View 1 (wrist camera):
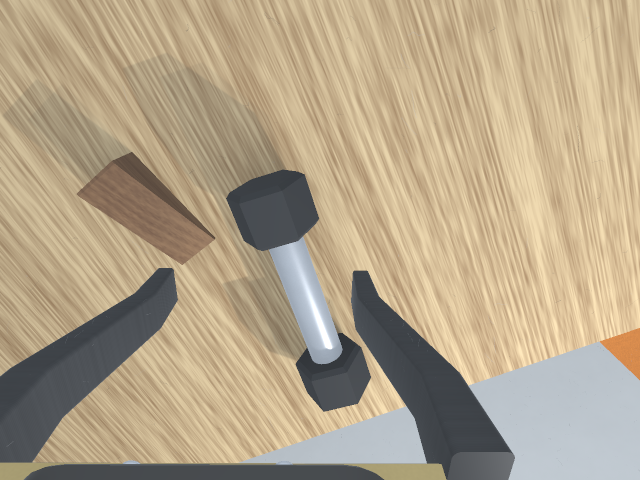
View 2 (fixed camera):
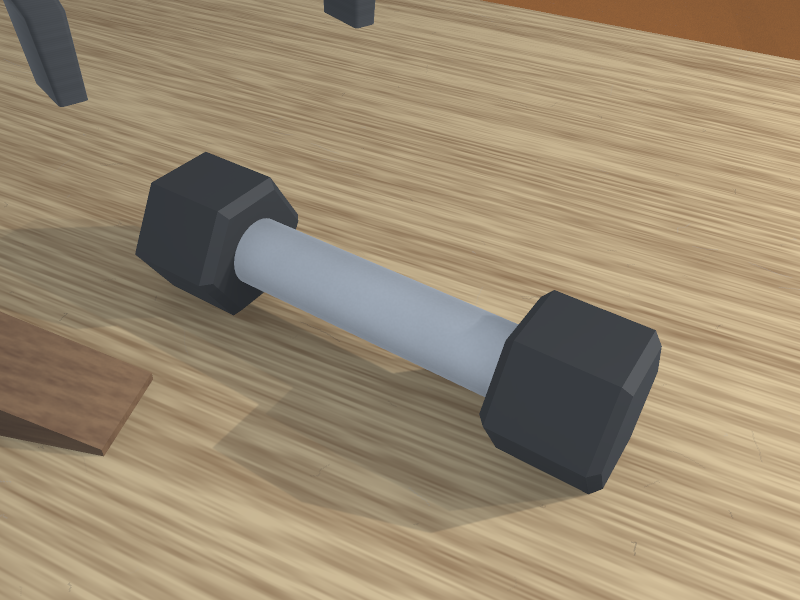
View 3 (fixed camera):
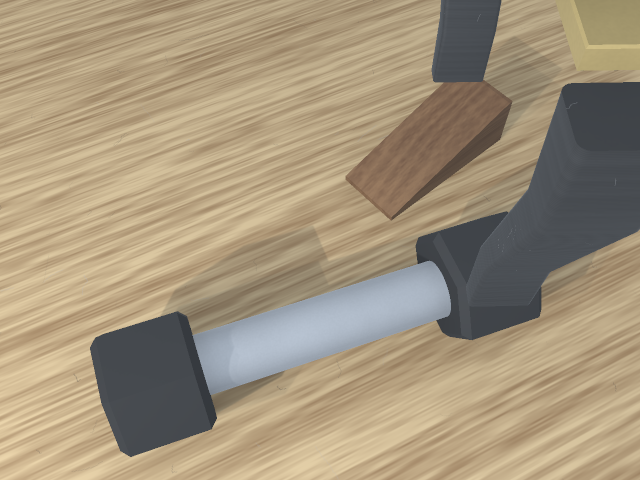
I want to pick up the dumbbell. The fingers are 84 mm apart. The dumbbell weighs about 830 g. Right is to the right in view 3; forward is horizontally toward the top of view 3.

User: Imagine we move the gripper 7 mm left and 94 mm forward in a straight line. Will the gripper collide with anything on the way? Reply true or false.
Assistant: false
